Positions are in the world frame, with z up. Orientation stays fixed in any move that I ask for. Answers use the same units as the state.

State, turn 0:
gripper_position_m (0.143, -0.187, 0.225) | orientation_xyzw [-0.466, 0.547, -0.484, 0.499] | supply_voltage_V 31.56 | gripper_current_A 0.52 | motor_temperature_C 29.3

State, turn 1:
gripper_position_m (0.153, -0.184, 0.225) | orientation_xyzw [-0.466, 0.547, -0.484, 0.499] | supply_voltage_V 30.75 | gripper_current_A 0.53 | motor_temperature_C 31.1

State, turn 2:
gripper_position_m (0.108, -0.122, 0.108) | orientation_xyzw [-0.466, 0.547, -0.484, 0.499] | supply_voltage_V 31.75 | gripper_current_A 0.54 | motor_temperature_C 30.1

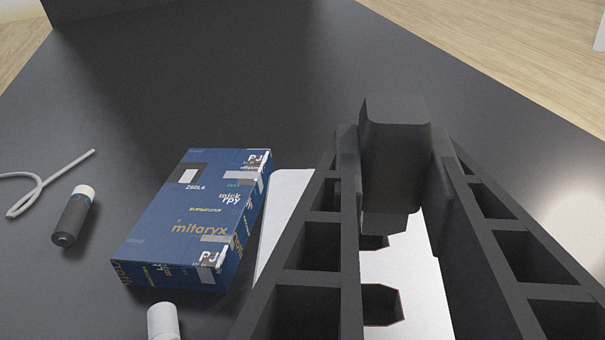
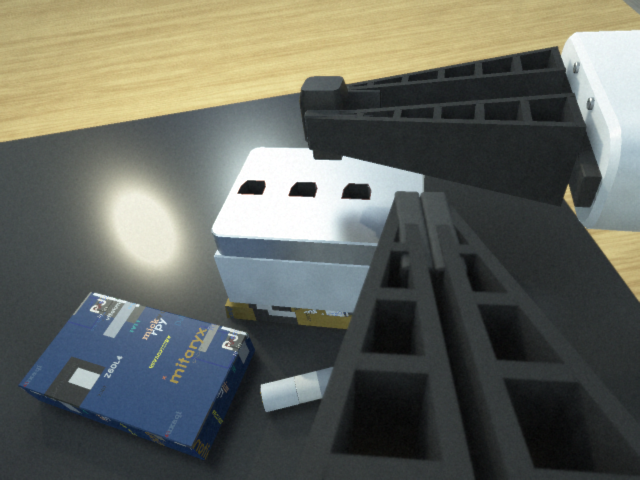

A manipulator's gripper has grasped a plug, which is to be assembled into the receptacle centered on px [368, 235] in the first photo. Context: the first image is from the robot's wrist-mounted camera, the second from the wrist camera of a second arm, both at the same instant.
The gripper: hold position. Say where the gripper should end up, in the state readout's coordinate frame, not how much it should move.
(0.108, -0.122, 0.108)
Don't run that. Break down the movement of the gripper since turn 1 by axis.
(-0.045, 0.062, -0.117)
